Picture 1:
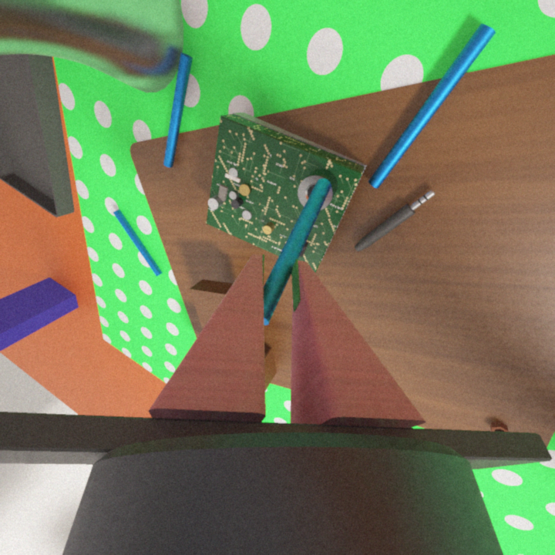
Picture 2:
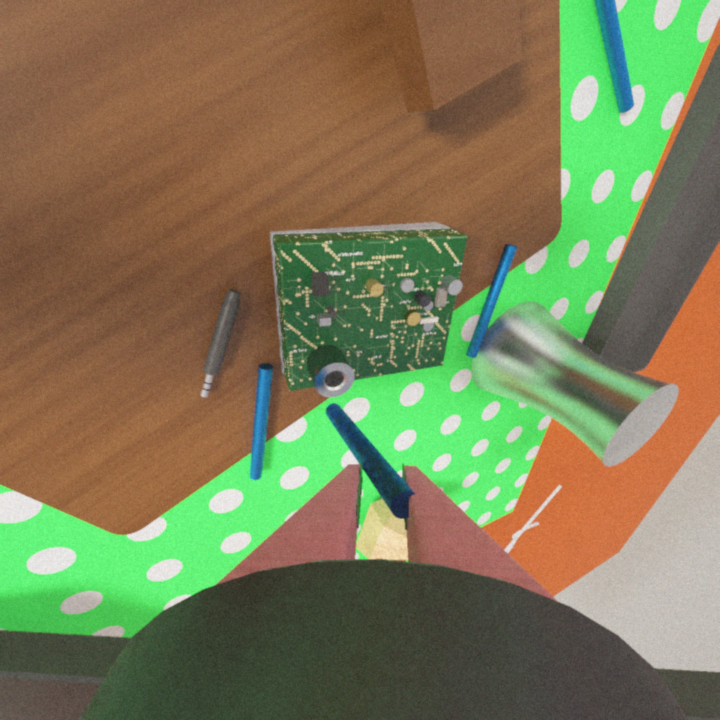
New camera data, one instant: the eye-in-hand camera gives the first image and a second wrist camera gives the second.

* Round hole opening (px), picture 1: [314, 193]
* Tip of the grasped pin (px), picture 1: [323, 185]
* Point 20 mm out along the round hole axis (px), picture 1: [305, 205]
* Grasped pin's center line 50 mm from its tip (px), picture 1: [286, 262]
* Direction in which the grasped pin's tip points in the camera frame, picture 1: [0.38, -0.77, 0.51]
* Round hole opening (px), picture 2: [335, 380]
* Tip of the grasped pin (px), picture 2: [333, 411]
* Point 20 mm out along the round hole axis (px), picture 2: [348, 407]
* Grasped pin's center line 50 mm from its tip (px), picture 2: [370, 459]
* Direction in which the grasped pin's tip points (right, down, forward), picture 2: [-0.30, -0.16, 0.94]
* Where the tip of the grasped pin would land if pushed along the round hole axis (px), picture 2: [327, 397]
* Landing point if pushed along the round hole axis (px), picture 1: [327, 180]

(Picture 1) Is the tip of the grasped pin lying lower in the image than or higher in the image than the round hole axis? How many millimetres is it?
Higher, 7.6 mm

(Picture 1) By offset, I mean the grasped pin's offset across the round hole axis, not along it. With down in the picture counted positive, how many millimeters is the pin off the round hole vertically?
-7.6 mm

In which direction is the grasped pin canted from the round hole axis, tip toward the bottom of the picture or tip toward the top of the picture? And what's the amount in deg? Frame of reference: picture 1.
Up, 21 degrees

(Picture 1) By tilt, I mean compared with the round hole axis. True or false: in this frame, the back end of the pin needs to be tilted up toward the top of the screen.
True

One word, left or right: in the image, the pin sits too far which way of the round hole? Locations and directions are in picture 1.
right

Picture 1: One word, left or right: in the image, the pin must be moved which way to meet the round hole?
left

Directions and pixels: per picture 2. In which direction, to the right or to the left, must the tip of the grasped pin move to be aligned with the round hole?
Right
